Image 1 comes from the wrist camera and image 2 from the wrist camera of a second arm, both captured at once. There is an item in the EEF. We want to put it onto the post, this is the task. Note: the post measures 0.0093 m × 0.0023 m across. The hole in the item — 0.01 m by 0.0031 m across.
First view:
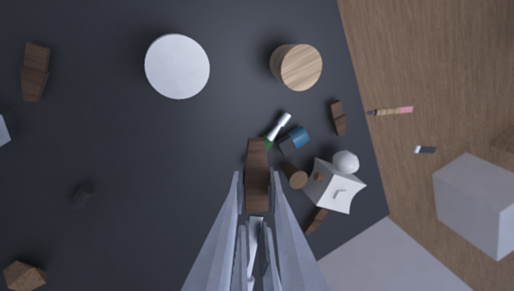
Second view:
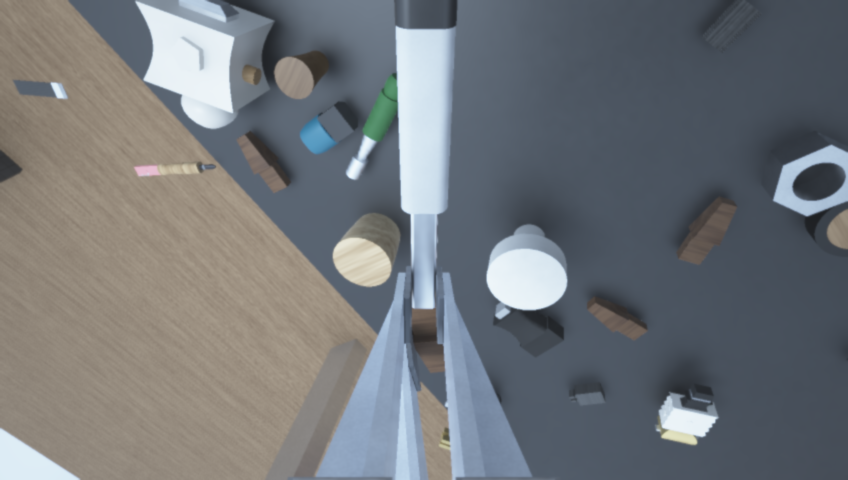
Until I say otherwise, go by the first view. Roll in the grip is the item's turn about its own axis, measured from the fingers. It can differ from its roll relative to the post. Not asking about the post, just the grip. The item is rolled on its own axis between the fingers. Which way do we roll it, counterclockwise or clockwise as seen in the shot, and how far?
Clockwise, 7.2°
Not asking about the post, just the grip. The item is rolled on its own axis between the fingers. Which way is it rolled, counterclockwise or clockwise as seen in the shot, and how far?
Counterclockwise, 7.2°
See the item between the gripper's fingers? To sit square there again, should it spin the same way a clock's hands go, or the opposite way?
It should spin the same way as a clock's hands, by 7.2°.
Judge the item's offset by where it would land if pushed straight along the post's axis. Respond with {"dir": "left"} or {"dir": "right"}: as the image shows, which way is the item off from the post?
{"dir": "left"}
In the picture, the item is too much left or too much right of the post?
Too much left
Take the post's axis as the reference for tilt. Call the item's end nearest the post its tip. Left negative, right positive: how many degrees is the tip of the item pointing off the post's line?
9.7°
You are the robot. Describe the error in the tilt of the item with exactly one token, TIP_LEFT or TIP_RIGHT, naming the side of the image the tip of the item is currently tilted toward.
TIP_RIGHT
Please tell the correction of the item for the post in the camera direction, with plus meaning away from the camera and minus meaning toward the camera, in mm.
-5.8 mm
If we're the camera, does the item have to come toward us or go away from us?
toward us
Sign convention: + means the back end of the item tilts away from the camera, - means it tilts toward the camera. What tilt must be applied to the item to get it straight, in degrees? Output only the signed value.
+2.1
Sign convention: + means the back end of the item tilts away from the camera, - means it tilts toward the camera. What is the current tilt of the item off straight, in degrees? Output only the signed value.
-2.1
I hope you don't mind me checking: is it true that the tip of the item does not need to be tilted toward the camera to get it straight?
No
